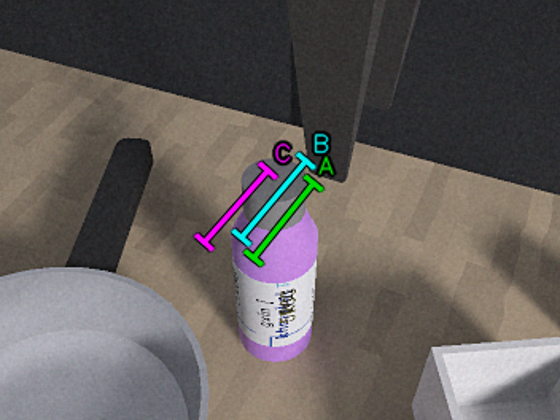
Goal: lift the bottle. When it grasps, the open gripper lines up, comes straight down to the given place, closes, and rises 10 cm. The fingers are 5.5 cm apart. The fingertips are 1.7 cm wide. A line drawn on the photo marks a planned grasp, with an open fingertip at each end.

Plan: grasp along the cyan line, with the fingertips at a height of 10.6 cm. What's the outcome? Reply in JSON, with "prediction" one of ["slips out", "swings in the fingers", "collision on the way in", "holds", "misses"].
{"prediction": "holds"}
